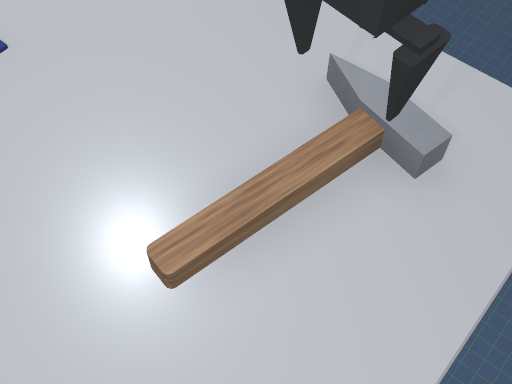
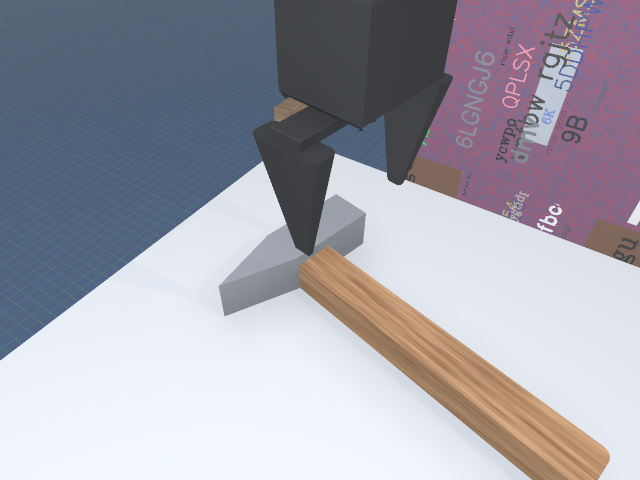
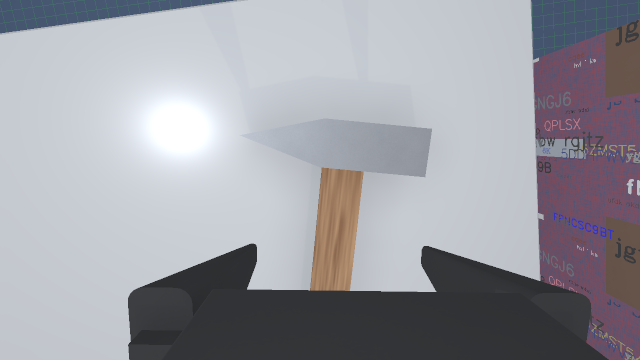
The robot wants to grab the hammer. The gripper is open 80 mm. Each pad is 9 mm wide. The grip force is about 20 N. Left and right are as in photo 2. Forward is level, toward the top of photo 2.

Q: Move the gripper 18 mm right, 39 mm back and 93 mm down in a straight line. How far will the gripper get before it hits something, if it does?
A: About 97 mm
